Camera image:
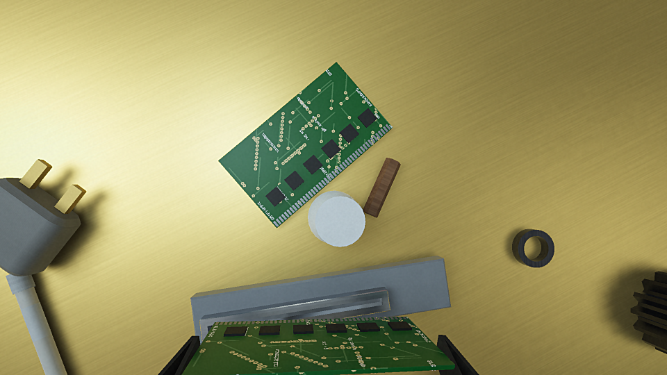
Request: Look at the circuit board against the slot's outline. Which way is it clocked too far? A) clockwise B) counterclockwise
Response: A
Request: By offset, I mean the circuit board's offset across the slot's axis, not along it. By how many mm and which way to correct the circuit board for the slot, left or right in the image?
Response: 8.5 mm left
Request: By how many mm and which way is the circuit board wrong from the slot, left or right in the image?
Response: 8.5 mm right
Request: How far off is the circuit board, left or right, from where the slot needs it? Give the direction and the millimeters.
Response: 8.5 mm right
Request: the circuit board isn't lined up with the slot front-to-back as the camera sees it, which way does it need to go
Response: back, away from the camera
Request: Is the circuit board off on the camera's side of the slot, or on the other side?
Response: the camera's side
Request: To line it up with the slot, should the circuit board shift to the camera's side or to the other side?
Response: the other side
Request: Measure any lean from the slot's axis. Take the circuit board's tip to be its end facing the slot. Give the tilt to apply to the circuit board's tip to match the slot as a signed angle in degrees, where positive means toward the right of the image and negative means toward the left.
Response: +3°
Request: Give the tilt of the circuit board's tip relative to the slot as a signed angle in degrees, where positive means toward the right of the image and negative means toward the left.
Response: -3°
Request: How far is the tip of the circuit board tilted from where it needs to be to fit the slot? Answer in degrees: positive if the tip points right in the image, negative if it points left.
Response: -3°
